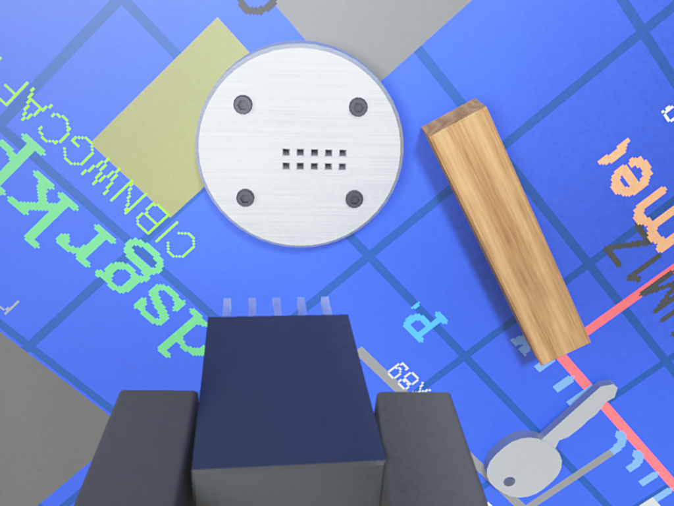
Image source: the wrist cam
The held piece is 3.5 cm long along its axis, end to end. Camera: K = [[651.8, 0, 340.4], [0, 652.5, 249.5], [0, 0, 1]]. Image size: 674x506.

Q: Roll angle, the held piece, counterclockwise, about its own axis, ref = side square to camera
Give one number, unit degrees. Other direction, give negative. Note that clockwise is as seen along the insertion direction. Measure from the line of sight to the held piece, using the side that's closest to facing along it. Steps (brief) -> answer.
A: Across its leading end, its midline runs from (224, 311) to (327, 310)
Square to the camera, that would run from (224, 315) to (327, 306)
So it's rolled about 4° clockwise
Answer: -4

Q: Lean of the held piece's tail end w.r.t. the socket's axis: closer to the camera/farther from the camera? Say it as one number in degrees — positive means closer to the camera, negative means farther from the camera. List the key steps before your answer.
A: Leading end at (276, 311)
30 mm back along its center line: (287, 459)
If it were straight, that would be at (267, 449)
The difference has a component of 11.1 px farther from the camera
At about 7.68 px/mm, that's 11.1 / 7.68 = 1.4 mm
Its tail end leans asin(1.4 / 30) = 3° that way, so its leading end points closer to the camera
Answer: -3

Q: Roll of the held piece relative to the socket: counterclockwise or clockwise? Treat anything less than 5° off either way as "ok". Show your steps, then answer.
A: Across its leading end, its midline runs from (224, 311) to (327, 310)
Matched to the socket, that would run from (224, 312) to (327, 309)
So it's rolled about 1° clockwise
Answer: ok

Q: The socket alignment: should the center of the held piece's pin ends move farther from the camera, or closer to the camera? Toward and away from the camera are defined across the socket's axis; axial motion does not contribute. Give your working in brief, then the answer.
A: Leading end at (276, 311), socket at (314, 159)
Gap along the axis ≈ 73.3 mm
Pushed straight in, it lands at (285, 170)
Its miss has a component of 10.8 px farther from the camera
Scale that way ≈ 3.91 px/mm
Offset = 10.8 / 3.91 = 2.8 mm
Answer: closer

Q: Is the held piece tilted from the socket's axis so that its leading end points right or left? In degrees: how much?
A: left, 4°

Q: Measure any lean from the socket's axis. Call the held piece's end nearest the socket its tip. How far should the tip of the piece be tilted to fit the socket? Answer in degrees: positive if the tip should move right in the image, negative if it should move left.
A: +4°

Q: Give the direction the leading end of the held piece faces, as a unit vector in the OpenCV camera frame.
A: [-0.13, -0.43, 0.89]

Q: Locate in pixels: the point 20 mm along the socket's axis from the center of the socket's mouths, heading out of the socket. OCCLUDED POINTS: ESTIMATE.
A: (316, 183)
